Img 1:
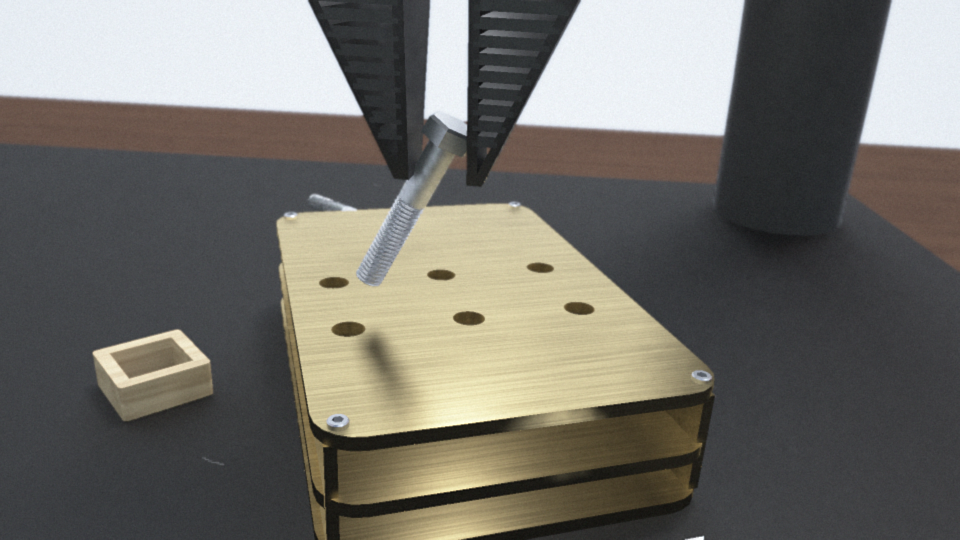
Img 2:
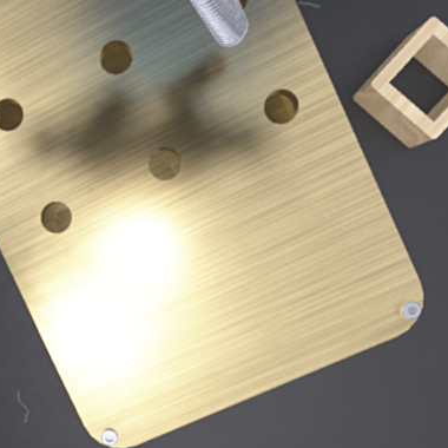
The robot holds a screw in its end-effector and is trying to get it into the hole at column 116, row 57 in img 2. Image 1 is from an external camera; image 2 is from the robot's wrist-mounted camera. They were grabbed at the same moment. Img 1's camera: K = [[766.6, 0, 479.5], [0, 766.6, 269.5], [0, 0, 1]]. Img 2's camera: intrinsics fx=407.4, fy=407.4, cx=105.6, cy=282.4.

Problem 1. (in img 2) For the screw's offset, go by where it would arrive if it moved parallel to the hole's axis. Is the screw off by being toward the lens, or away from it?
Away from the lens, 4.9 mm.
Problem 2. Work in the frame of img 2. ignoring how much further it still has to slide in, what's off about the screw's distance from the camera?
it's too far
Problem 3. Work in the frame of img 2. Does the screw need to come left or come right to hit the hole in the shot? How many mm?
Left, 28.6 mm
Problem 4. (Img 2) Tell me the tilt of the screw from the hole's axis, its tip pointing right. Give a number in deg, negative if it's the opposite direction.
+27
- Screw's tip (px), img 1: (368, 278)
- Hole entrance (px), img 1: (468, 318)
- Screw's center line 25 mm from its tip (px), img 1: (408, 207)
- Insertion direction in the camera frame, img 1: [-0.05, 0.92, 0.38]
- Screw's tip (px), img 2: (232, 30)
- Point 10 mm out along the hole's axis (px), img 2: (113, 38)
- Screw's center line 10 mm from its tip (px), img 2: (220, 9)
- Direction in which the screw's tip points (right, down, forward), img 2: [0.53, -0.04, 0.85]
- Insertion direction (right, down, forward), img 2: [0.08, -0.07, 0.99]
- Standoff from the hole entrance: 9.4 mm
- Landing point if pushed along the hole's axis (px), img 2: (224, 49)
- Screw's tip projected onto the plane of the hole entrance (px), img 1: (368, 308)
